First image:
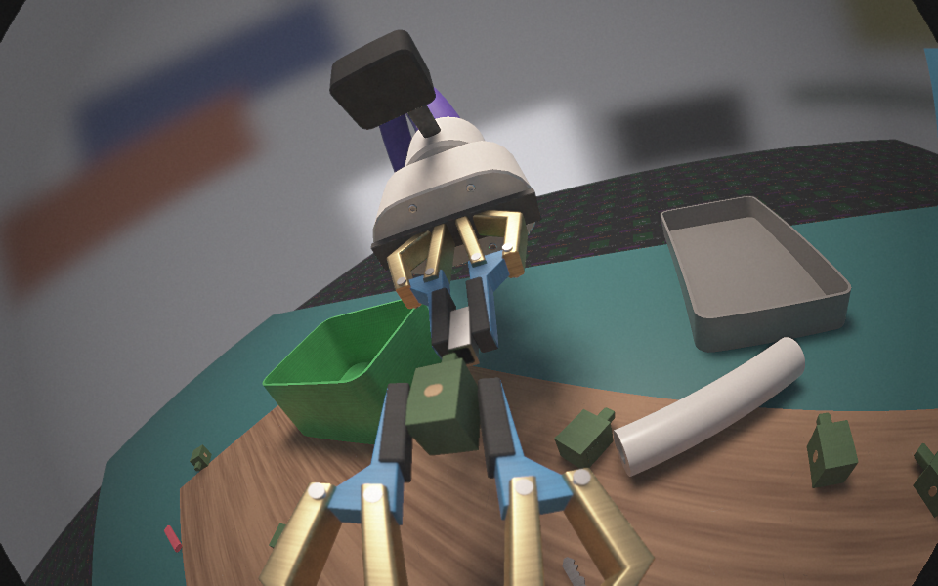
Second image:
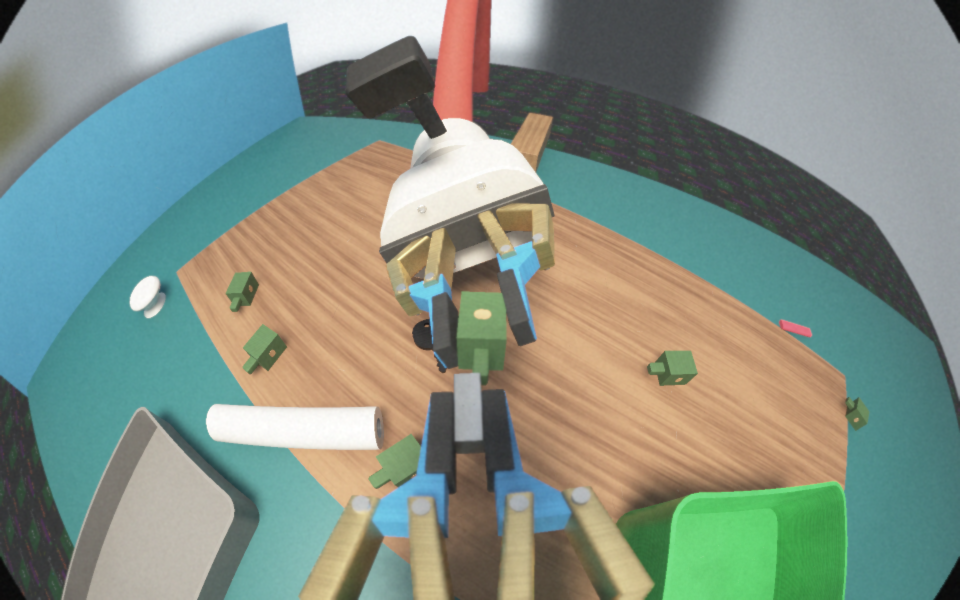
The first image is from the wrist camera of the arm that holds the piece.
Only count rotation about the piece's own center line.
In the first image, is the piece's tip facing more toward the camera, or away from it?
Away
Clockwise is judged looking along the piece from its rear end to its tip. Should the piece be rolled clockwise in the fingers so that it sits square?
Yes
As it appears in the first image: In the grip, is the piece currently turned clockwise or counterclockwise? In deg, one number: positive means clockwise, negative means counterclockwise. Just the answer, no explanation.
-21
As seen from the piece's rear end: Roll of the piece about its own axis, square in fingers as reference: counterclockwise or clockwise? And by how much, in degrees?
Counterclockwise, 21 degrees
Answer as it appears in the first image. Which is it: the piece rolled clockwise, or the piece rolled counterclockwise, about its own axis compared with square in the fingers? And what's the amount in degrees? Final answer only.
Counterclockwise, 21 degrees
